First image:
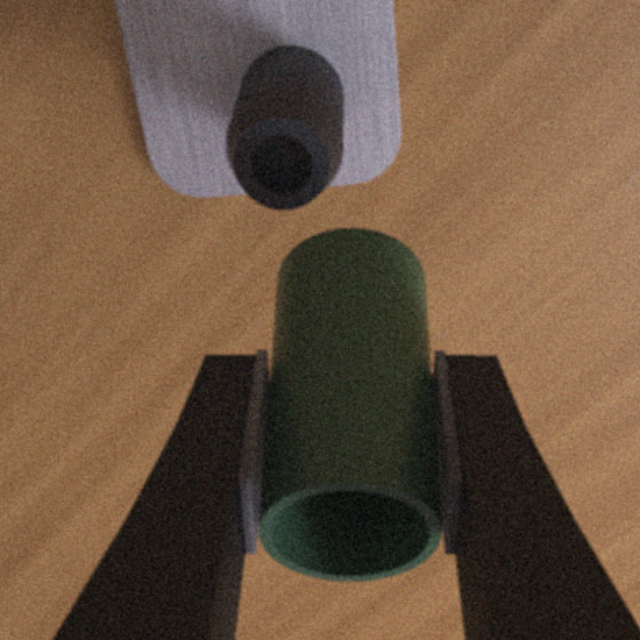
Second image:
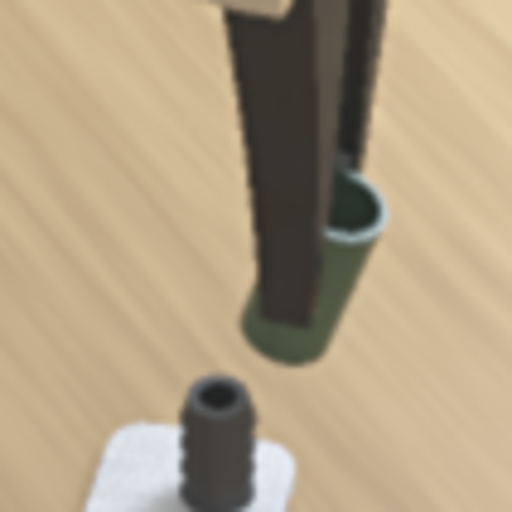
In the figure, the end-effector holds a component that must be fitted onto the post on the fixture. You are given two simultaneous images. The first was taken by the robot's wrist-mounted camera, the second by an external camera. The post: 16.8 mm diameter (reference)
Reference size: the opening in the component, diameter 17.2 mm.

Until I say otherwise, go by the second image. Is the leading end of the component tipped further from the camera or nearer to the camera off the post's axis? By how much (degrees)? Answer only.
5 deg further
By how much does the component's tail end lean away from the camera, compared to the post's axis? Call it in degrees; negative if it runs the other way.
-5
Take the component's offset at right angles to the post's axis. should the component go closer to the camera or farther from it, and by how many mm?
closer to the camera, 6 mm
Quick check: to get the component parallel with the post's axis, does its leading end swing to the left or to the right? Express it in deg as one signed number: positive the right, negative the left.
15
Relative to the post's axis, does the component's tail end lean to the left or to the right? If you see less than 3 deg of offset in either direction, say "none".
right
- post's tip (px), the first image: (281, 165)
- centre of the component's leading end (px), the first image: (351, 284)
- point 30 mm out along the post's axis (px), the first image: (266, 263)
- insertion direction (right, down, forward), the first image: [0.01, -0.59, 0.80]
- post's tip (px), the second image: (218, 395)
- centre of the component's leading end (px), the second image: (284, 331)
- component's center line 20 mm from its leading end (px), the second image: (312, 267)
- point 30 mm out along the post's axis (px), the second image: (219, 290)
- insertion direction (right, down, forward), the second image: [0.05, 0.70, 0.71]
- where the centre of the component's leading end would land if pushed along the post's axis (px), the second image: (283, 376)
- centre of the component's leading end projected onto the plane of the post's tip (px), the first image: (351, 241)
